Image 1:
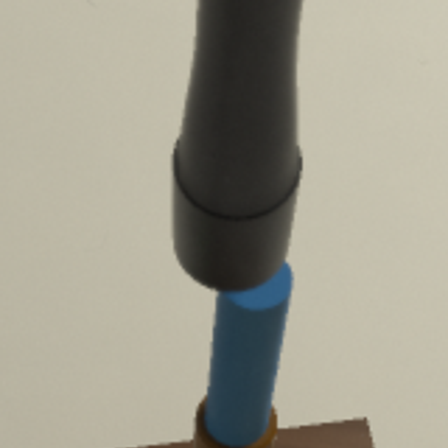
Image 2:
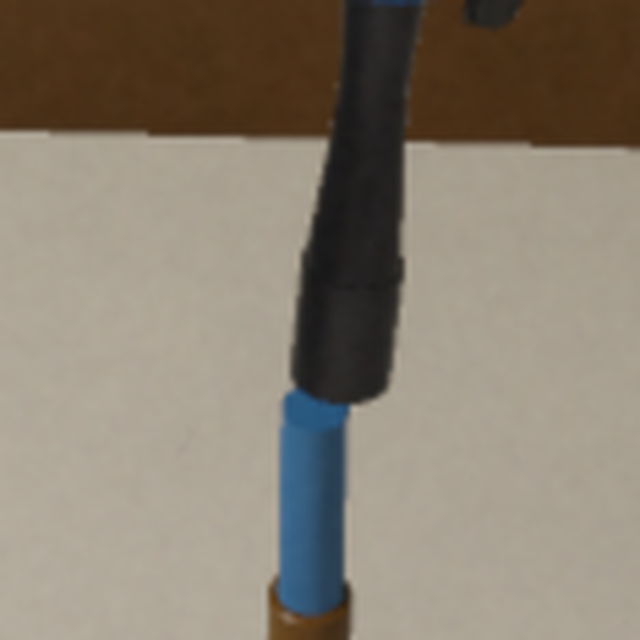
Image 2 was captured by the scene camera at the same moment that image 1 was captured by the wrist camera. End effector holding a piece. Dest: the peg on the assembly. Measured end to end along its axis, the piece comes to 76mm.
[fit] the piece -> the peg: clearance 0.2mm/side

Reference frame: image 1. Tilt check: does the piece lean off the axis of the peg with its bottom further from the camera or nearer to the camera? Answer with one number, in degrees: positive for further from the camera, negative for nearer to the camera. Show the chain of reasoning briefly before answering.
Bottom at [231, 240]
30 mm back along its center line: [241, 105]
If it were straight, that would be at [249, 63]
The difference has a component of 38.8 px nearer to the camera
At about 7.6 px/mm, that's 38.8 / 7.6 = 5.1 mm
Its back end leans asin(5.1 / 30) = 10° that way, so its bottom points further from the camera
Answer: 10
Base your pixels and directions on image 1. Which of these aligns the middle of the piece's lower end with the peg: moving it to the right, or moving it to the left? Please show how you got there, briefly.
Bottom at [231, 240], peg at [255, 277]
Gap along the axis ≈ 7.1 mm
Pushed straight on, it lands at [227, 274]
Its miss has a component of 28.5 px to the left
Scale that way ≈ 8.0 px/mm
Offset = 28.5 / 8.0 = 3.6 mm
Answer: Right
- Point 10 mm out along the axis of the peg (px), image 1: [262, 229]
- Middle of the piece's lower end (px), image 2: [339, 377]
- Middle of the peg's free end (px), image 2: [314, 407]
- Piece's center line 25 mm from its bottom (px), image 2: [357, 221]
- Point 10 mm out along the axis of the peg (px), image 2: [316, 353]
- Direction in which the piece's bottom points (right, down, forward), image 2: [-0.11, 0.79, 0.61]
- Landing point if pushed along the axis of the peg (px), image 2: [338, 415]
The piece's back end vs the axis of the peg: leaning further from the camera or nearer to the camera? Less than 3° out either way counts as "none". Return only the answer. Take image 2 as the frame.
Further
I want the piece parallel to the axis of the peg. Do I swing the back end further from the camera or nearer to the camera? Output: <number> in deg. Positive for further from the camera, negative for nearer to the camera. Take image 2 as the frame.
-9
